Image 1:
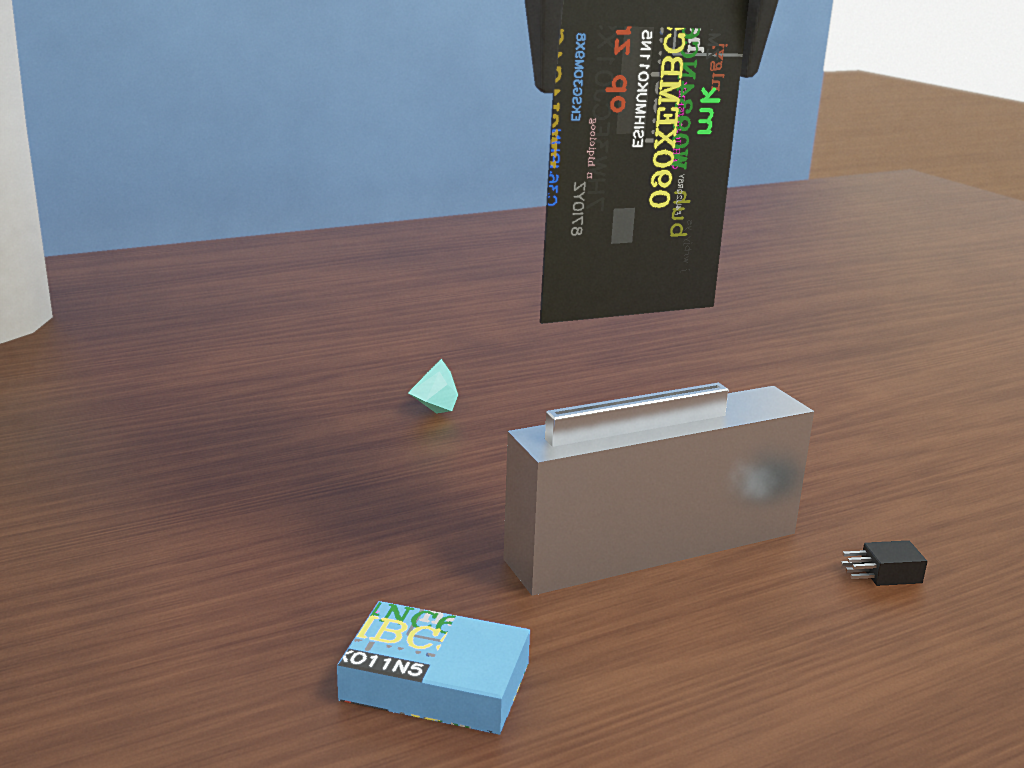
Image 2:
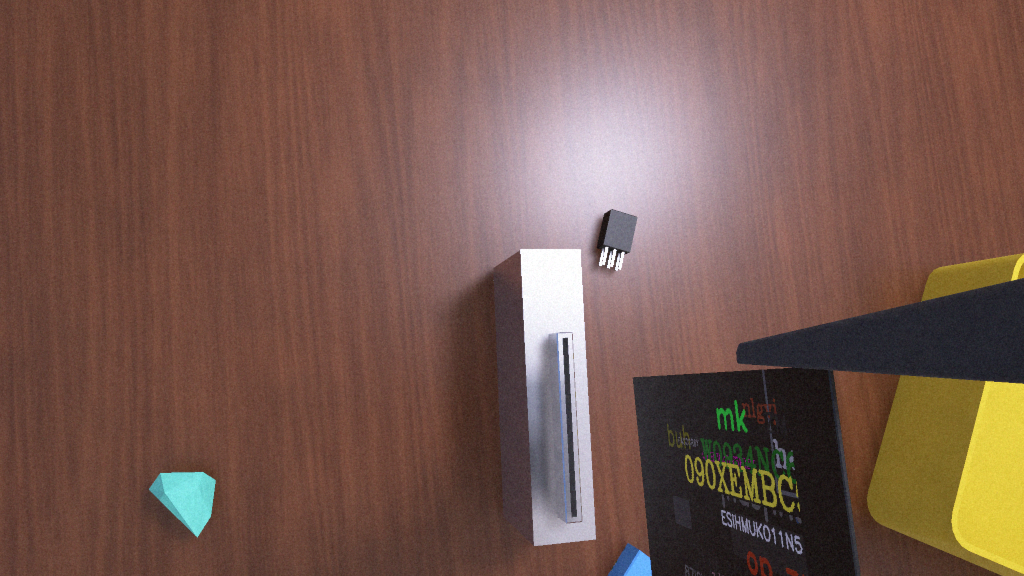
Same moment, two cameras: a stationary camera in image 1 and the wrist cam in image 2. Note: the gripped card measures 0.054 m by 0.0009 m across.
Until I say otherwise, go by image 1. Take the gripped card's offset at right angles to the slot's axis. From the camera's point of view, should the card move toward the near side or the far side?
Toward the far side.
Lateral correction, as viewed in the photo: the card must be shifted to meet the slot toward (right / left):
Right
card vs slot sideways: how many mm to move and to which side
4.8 mm, right
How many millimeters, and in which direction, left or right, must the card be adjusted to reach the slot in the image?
4.8 mm, right
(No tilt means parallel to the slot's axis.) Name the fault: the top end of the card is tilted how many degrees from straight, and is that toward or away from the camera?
3.6 degrees away from the camera
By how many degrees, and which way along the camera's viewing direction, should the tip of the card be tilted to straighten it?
3.6° away from the camera
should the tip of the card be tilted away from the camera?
yes
